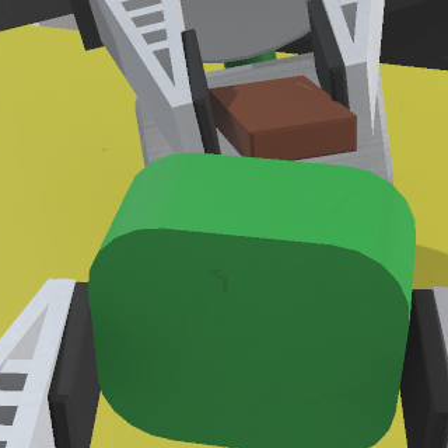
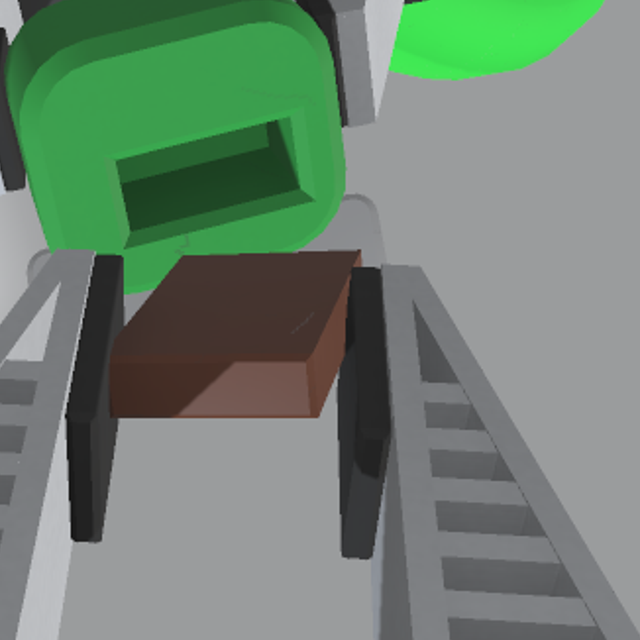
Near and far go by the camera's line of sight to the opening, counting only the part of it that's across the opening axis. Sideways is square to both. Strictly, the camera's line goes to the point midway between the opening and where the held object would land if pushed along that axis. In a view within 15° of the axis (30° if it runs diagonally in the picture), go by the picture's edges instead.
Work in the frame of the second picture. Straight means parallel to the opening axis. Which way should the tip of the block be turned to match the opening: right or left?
Left
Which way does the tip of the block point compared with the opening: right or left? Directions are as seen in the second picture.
Right
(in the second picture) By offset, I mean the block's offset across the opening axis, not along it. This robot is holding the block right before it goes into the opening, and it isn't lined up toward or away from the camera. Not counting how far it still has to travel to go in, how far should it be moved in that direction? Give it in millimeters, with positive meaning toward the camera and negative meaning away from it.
-2.6 mm
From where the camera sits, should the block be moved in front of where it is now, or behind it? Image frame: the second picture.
behind
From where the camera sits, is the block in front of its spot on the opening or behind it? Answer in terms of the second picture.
in front
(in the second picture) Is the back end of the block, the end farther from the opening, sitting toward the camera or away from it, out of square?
Toward the camera
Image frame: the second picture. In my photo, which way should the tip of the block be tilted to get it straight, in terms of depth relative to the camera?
Toward the camera
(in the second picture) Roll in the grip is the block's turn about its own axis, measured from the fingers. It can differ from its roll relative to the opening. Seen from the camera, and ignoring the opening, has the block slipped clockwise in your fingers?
No
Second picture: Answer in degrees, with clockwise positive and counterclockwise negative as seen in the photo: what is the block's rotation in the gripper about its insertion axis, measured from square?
-9°
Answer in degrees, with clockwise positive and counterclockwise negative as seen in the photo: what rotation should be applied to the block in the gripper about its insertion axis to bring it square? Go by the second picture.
+9°
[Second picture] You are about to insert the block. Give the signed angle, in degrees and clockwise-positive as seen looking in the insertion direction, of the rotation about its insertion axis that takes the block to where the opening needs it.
-3°
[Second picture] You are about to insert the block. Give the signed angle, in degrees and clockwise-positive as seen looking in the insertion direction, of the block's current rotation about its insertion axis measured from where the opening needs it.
+3°
